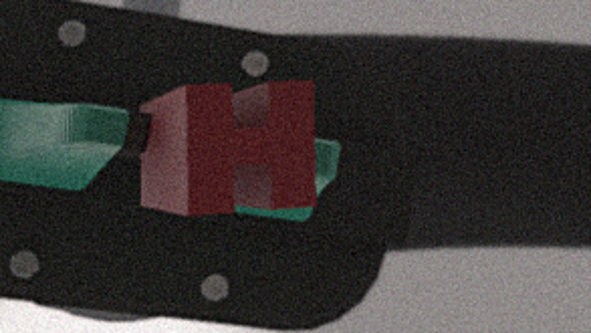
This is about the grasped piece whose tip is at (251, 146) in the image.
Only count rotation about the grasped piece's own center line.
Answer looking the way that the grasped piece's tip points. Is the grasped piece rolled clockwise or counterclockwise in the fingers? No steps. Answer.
Clockwise
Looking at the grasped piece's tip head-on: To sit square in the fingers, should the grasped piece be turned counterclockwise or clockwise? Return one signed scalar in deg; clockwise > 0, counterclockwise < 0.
12
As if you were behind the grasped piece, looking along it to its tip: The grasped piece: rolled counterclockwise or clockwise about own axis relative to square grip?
Clockwise
